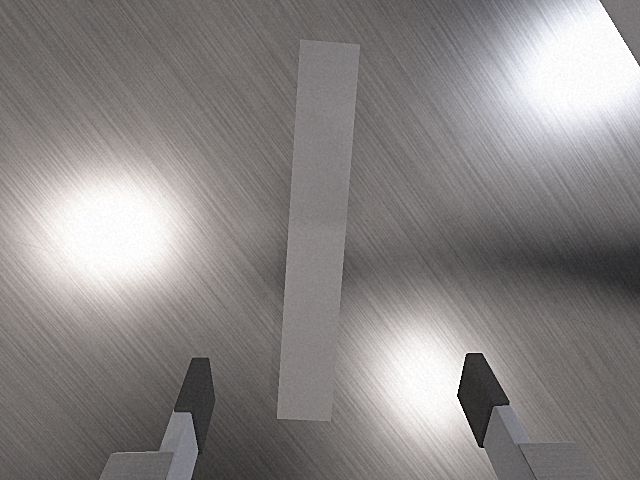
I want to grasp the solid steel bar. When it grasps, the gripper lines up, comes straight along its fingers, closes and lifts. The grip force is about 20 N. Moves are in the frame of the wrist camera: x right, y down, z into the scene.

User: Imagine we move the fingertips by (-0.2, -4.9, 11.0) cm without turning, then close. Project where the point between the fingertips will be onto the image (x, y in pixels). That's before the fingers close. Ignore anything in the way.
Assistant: (326, 234)

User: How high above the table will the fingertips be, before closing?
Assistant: 0.8 cm

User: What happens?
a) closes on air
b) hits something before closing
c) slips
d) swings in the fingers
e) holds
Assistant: e

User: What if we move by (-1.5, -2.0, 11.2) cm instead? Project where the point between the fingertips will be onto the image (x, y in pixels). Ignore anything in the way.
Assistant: (304, 282)

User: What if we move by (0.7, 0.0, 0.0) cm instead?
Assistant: (357, 377)

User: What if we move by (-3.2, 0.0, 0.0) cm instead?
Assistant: (243, 377)

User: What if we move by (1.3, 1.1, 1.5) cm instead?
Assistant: (370, 394)

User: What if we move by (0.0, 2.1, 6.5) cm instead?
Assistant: (332, 375)

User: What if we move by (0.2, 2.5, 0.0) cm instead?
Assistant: (345, 452)

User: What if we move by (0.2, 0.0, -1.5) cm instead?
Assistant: (348, 394)

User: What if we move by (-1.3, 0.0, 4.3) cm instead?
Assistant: (303, 343)
